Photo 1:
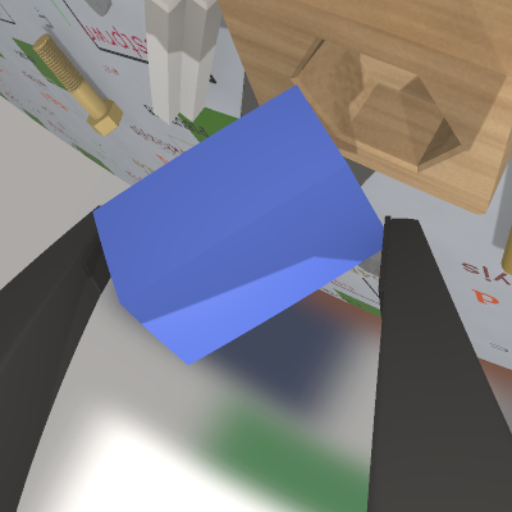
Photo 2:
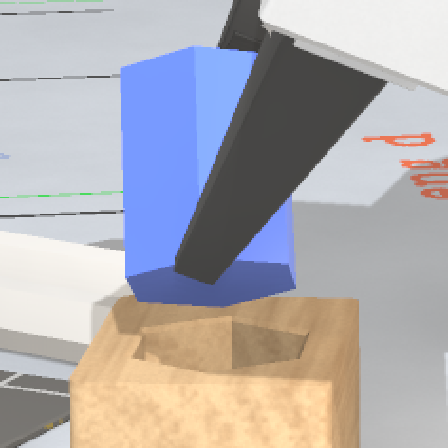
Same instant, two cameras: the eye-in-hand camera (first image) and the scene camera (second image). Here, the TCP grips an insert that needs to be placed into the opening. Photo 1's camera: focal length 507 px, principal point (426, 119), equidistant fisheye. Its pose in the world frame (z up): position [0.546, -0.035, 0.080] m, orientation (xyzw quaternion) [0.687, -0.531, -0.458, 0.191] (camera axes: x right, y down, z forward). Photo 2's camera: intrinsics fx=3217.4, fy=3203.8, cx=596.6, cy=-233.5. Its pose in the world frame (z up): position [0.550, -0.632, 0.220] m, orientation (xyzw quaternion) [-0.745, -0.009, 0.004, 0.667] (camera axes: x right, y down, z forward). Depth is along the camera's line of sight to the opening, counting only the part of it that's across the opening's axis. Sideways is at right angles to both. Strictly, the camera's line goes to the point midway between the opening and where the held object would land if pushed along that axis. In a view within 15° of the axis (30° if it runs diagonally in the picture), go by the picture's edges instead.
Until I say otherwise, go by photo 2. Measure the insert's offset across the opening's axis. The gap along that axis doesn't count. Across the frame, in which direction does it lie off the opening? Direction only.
left
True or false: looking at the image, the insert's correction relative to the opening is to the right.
True
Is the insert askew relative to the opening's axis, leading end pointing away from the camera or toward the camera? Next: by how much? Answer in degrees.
31.5° toward
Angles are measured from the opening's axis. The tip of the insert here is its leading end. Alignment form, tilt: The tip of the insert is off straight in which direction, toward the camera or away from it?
The tip is off straight by 31.5° toward the camera.
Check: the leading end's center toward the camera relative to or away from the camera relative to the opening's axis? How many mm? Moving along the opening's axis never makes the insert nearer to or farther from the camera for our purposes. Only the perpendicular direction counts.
0 mm
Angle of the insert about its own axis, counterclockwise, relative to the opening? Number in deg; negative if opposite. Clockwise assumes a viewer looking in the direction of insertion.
2.1
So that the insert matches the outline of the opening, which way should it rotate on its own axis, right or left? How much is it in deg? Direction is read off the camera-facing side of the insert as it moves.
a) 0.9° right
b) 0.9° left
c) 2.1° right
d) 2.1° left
d
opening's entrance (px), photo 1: (371, 112)
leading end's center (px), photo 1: (341, 164)
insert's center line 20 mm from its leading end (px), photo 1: (252, 218)
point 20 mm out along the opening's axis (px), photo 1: (320, 194)
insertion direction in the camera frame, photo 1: [0.43, -0.75, 0.51]
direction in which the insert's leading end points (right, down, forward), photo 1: [0.83, -0.51, 0.23]
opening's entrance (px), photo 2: (218, 343)
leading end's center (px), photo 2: (212, 283)
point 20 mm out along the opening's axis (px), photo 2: (218, 246)
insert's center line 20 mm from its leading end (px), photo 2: (208, 188)
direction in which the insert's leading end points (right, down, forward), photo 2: [0.09, 0.90, -0.42]
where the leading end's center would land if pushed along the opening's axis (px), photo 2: (212, 343)
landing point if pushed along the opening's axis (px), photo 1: (372, 116)
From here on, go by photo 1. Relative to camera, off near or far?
Far
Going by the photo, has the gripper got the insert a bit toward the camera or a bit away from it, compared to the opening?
A bit away from the camera, 1 mm.
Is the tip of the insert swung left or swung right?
It's swung right.
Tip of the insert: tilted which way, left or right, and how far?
26.2° to the right
